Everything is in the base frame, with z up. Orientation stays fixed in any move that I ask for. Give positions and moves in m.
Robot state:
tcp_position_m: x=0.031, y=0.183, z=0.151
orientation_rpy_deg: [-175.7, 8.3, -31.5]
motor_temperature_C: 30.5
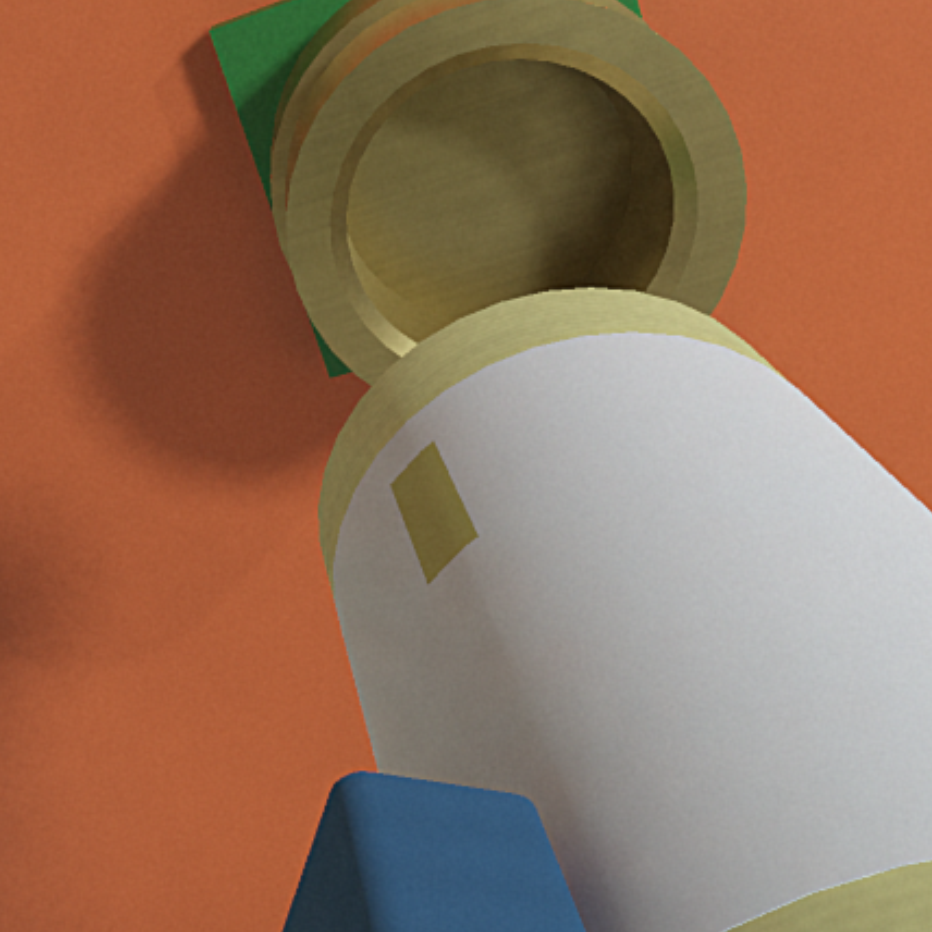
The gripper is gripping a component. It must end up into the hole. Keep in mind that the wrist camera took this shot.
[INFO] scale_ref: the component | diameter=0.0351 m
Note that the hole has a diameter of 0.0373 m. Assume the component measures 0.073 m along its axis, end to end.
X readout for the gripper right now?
0.031 m

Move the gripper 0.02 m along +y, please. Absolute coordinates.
x=0.031, y=0.203, z=0.151
